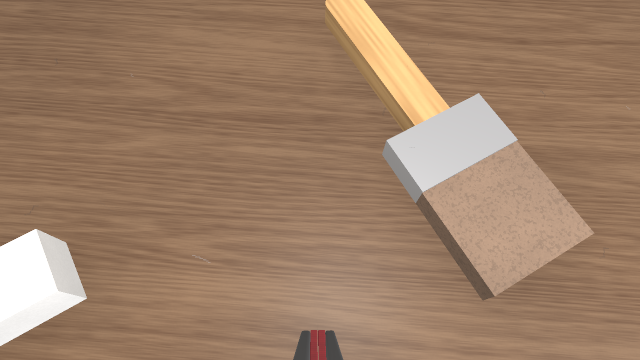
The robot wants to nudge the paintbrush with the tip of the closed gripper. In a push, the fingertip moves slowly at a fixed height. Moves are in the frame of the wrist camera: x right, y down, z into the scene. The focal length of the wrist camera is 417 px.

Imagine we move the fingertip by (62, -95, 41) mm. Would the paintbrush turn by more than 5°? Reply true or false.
false

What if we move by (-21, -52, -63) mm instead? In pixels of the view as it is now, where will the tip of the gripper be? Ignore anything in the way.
(212, 211)
